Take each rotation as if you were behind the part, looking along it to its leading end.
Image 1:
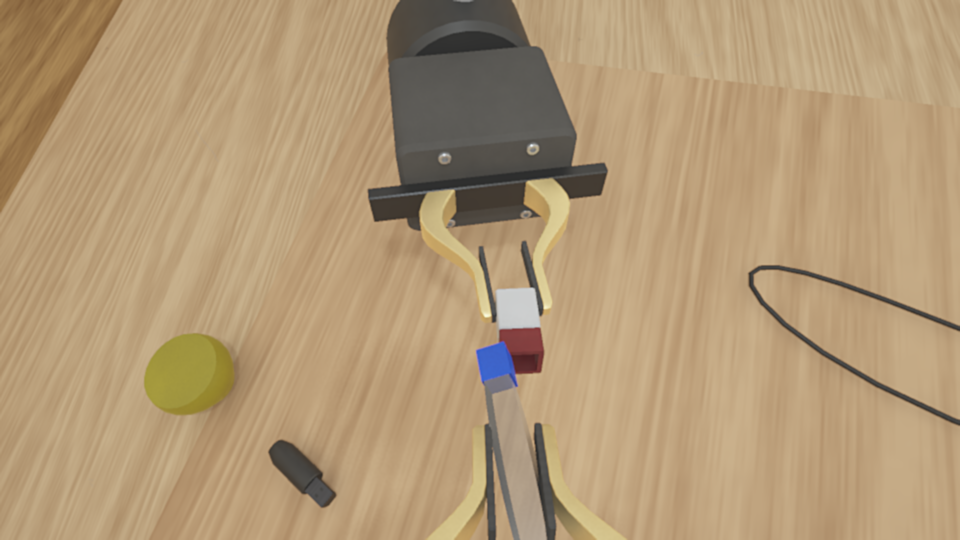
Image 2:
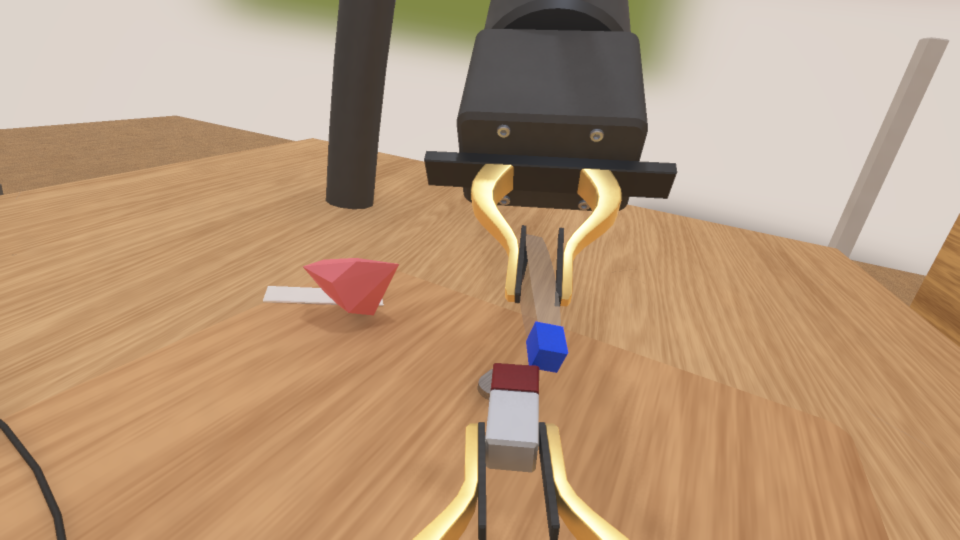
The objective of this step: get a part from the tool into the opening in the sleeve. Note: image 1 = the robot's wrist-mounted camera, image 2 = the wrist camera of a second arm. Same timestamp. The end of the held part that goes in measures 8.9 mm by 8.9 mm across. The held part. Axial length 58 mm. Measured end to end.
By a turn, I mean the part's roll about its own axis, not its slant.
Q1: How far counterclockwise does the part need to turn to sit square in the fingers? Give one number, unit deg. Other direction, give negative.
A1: -16

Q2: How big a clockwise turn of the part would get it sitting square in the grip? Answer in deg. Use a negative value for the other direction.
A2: +16
